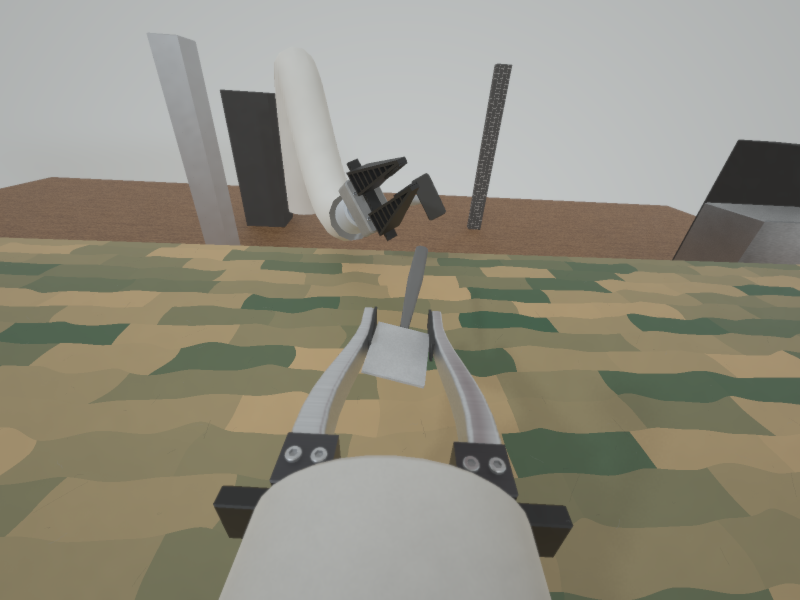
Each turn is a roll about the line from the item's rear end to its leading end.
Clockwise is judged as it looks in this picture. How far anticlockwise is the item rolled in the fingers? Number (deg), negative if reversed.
-9
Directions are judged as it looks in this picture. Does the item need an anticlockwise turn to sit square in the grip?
Yes
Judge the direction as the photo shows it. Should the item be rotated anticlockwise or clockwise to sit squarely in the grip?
Anticlockwise
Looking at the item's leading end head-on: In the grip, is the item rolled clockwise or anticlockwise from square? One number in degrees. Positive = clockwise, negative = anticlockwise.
-9
